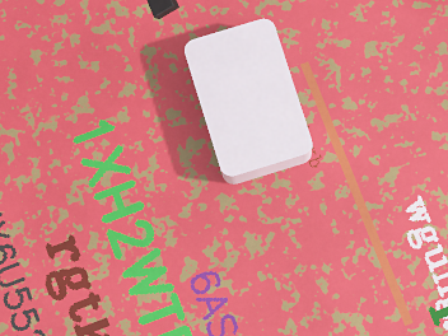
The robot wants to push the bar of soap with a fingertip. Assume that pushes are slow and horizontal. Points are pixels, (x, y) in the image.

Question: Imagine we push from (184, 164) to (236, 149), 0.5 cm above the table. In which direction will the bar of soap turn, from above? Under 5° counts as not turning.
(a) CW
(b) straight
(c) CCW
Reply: c
